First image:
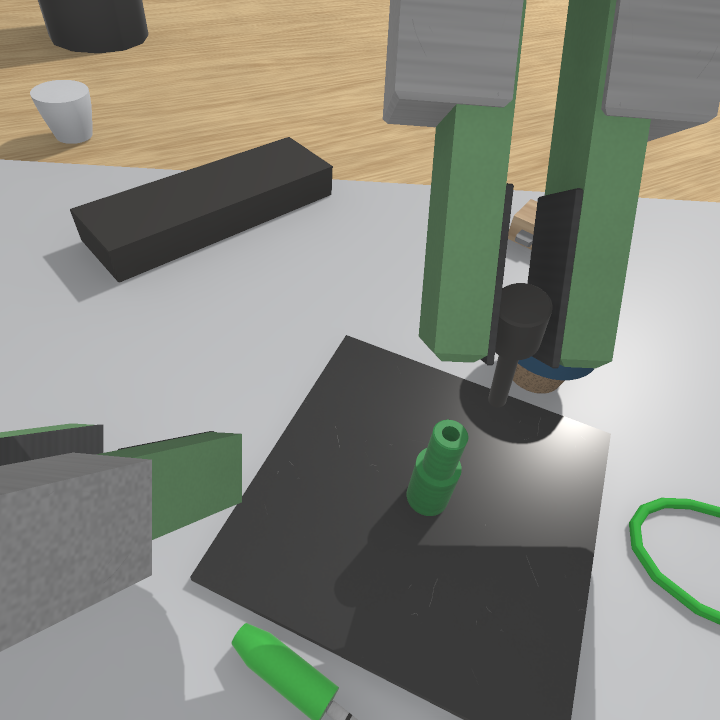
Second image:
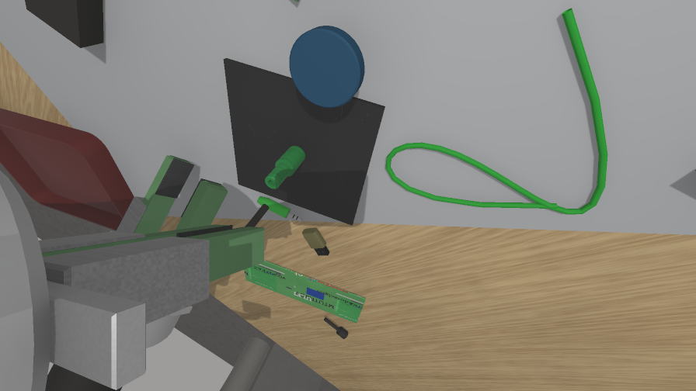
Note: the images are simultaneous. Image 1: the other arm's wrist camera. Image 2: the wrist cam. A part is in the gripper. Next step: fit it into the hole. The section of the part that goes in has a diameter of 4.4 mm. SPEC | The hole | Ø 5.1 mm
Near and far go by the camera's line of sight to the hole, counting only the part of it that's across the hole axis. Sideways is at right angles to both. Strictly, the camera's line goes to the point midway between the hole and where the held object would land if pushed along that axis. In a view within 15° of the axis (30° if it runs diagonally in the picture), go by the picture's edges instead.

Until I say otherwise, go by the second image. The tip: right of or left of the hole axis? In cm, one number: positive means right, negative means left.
0.66
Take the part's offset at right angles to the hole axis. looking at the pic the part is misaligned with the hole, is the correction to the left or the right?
to the left
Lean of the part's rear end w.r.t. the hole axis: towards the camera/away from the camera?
Away
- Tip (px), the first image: (497,399)
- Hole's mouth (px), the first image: (450,433)
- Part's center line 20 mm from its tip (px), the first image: (508,356)
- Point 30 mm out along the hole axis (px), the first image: (476,365)
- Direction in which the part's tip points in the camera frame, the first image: [0.09, 0.53, 0.84]
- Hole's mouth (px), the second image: (271,183)
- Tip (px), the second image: (266,206)
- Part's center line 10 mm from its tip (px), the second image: (256,218)
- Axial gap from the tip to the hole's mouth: 2.02 cm
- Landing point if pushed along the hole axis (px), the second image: (282,186)
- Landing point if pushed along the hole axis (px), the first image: (477,442)
